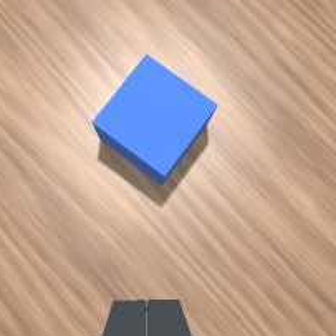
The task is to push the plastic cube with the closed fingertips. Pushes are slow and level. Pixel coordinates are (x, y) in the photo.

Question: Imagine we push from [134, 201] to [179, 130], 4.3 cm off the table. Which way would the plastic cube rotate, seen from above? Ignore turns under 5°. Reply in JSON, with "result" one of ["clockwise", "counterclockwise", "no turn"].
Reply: {"result": "counterclockwise"}
